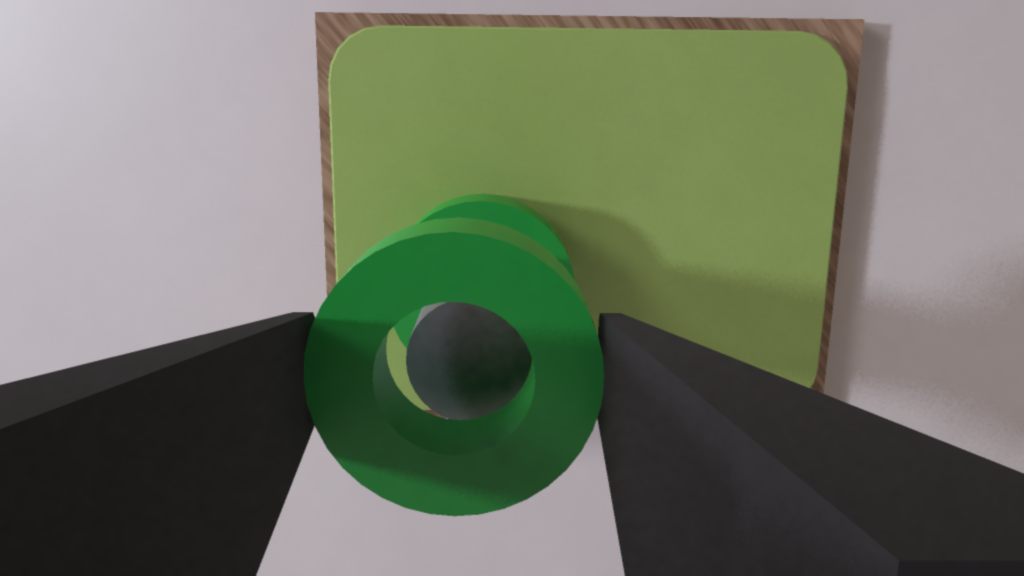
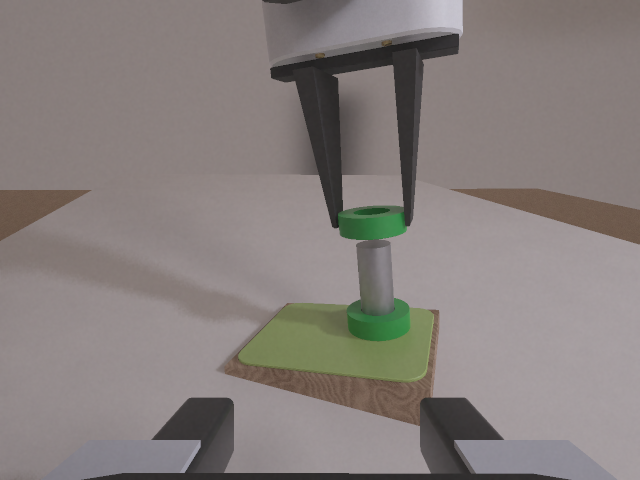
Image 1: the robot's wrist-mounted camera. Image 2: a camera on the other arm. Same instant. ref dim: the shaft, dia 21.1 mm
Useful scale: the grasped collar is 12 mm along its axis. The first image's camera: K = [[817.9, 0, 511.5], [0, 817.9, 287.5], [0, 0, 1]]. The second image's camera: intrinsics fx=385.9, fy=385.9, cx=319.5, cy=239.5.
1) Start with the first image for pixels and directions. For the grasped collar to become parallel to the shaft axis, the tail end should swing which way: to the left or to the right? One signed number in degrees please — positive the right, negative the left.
0
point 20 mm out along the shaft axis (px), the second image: [370, 212]
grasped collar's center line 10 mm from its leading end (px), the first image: [455, 374]
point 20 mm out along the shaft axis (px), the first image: [465, 409]
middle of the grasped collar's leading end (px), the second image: [372, 231]
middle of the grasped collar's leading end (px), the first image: [459, 351]
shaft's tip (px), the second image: [373, 243]
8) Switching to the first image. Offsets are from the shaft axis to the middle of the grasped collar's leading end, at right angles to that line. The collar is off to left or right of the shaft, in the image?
Left
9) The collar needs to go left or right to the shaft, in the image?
Right
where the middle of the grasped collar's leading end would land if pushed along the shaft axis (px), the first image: [463, 333]
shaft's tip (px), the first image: [471, 361]
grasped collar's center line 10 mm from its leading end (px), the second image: [371, 215]
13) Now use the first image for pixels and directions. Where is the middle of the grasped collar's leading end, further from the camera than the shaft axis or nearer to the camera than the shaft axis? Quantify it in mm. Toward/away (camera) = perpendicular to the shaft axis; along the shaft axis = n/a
nearer, 4 mm
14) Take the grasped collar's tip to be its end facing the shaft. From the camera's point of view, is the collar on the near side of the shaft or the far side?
The near side.
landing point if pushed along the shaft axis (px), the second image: [373, 246]
